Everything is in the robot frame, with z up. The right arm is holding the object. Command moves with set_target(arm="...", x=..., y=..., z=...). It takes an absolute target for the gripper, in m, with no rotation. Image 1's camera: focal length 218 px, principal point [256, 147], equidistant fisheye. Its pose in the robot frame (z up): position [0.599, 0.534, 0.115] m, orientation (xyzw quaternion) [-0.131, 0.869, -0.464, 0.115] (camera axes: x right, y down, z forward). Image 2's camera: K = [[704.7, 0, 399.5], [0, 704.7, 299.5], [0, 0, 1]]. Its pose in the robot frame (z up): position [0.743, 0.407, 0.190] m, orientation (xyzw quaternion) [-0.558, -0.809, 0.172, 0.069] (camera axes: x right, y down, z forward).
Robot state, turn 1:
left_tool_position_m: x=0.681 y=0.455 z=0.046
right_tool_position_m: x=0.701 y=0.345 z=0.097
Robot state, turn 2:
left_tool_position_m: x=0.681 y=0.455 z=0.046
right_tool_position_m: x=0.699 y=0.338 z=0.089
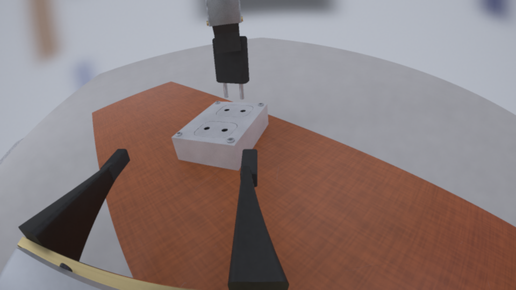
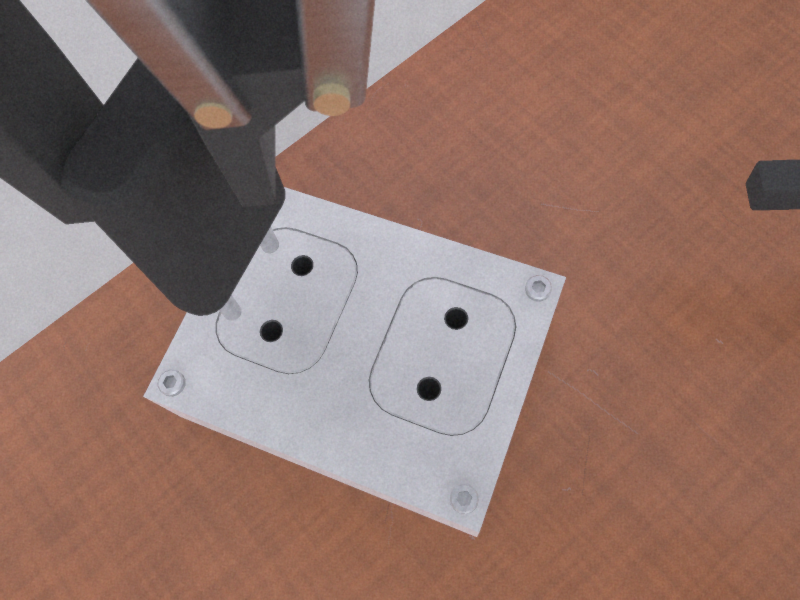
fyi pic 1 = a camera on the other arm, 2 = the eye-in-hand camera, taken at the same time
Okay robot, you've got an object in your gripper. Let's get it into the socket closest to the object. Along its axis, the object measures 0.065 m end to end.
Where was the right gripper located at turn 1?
x=0.701 y=0.345 z=0.097

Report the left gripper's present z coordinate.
0.046

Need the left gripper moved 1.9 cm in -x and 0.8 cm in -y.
set_target(arm="left", x=0.662, y=0.447, z=0.046)
